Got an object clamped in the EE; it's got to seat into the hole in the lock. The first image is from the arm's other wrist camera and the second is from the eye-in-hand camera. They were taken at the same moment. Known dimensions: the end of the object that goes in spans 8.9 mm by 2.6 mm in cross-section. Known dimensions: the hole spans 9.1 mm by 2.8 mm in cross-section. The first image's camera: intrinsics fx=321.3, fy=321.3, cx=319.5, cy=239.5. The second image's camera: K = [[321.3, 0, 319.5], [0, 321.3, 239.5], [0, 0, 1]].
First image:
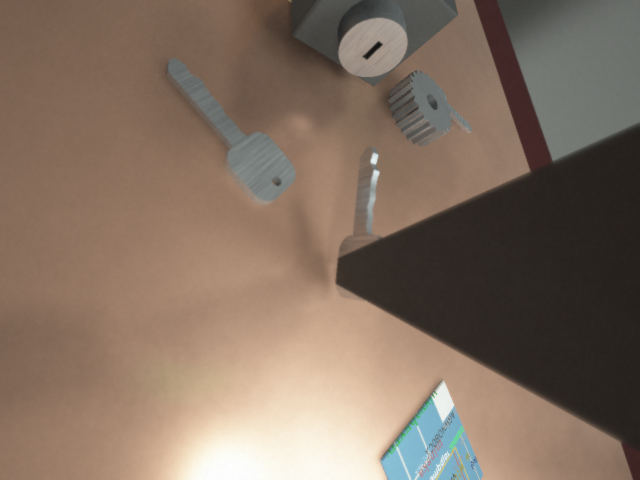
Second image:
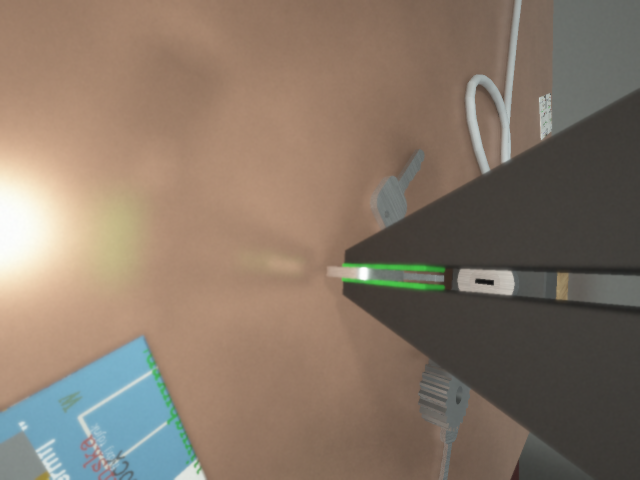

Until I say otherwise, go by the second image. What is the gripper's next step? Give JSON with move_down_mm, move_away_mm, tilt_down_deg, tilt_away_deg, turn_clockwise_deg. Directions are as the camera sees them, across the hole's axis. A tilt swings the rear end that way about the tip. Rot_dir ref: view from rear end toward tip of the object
{"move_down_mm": 0.6, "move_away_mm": -5.2, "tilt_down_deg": 1, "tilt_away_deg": -13, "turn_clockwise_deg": 3}
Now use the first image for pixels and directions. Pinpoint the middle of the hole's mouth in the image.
(372, 50)
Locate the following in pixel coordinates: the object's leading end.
(370, 148)
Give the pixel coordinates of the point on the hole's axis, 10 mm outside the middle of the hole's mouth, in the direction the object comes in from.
(374, 70)
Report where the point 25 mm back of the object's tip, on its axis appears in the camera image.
(365, 213)
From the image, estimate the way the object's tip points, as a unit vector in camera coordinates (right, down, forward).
[0.10, -0.99, 0.12]
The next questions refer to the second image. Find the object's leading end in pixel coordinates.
(441, 278)
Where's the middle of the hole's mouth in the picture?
(484, 281)
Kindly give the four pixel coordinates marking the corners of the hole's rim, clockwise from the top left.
(475, 278), (494, 280), (493, 285), (475, 283)
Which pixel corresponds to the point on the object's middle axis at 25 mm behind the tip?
(402, 276)
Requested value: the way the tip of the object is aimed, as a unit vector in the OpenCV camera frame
[0.83, 0.11, 0.55]
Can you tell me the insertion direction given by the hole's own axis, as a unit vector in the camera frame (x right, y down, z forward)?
[0.68, 0.11, 0.72]
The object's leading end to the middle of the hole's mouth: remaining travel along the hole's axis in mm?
42.9 mm
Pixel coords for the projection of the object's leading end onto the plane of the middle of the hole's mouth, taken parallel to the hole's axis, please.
(473, 280)
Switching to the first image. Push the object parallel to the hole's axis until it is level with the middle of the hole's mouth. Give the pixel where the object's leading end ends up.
(362, 59)
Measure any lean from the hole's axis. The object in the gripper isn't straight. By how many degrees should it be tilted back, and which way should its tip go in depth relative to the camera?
8.6°, tip away from the camera
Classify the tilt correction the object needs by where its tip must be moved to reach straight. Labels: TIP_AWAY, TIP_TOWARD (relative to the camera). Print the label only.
TIP_AWAY
